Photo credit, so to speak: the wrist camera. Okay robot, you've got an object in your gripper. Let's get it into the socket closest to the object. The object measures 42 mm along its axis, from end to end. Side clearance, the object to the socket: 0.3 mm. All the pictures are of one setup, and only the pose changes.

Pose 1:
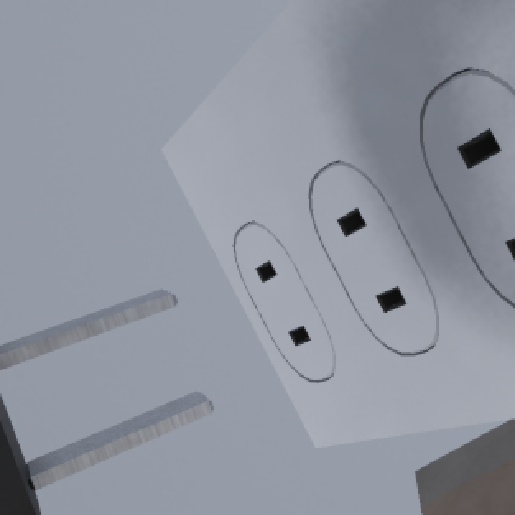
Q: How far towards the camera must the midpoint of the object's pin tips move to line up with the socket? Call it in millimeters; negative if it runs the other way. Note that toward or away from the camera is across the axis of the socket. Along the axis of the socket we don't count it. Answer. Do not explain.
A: -12.7
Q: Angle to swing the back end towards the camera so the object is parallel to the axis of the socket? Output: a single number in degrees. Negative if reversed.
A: 9
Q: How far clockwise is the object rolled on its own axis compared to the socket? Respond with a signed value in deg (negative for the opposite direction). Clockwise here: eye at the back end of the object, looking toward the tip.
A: 12
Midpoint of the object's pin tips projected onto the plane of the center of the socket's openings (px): [407, 237]

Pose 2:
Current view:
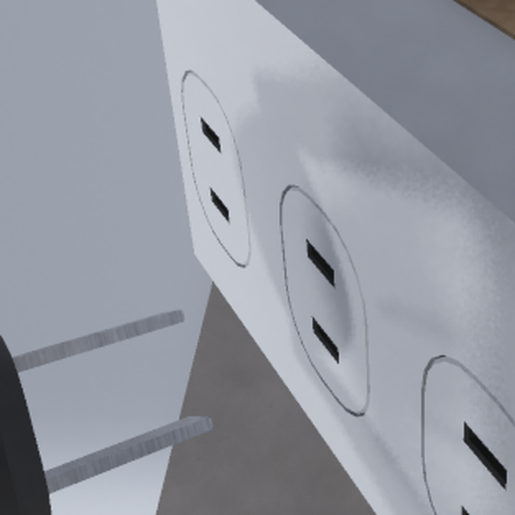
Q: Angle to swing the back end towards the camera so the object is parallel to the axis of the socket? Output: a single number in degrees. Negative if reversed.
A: -7
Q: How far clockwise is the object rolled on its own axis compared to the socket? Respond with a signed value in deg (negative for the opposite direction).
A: -37
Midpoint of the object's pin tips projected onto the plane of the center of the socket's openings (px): [327, 315]

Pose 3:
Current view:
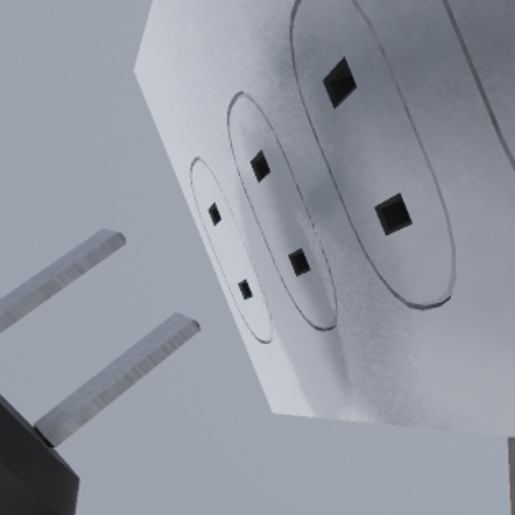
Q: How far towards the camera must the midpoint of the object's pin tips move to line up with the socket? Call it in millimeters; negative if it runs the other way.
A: -1.5
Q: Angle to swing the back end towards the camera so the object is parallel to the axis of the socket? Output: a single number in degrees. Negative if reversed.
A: -2
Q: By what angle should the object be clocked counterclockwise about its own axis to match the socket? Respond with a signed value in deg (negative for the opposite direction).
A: 16
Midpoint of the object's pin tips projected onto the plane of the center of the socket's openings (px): [288, 228]

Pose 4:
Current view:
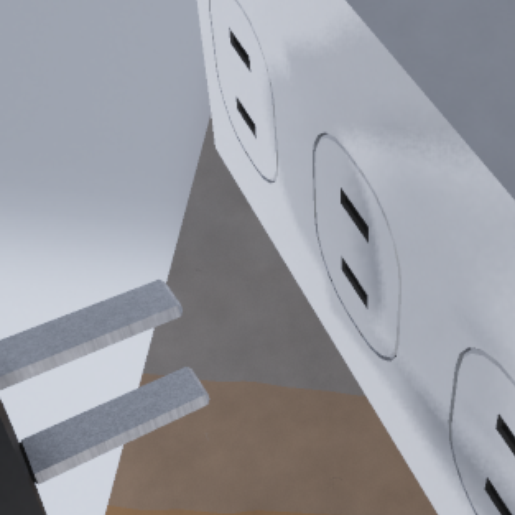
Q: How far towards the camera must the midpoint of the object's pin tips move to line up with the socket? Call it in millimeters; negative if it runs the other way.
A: -0.6
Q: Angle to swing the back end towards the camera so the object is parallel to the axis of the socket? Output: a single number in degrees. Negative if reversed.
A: -1
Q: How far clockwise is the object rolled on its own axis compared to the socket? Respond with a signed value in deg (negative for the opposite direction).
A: -17
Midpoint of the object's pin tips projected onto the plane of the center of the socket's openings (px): [364, 272]

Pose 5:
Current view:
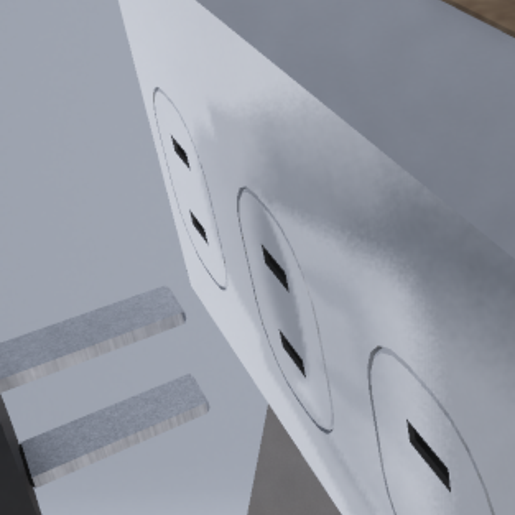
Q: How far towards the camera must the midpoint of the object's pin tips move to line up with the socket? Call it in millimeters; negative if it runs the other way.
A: 0.0
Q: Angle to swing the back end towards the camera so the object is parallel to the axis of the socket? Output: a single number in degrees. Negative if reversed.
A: 0
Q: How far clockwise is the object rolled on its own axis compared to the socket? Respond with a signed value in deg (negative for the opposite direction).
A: 0
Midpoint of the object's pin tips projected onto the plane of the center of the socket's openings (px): [283, 311]

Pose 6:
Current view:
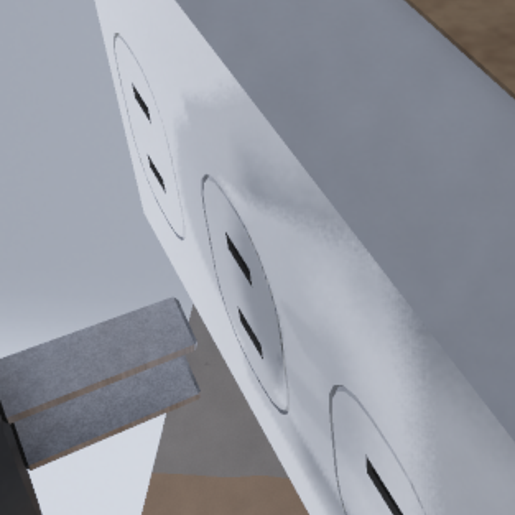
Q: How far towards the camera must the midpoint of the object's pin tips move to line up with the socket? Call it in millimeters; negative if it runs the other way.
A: -3.7
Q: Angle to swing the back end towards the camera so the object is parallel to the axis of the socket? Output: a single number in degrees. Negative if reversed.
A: 0
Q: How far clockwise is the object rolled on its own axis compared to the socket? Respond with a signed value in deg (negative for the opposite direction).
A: 18
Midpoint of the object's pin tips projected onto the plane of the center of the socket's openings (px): [260, 320]
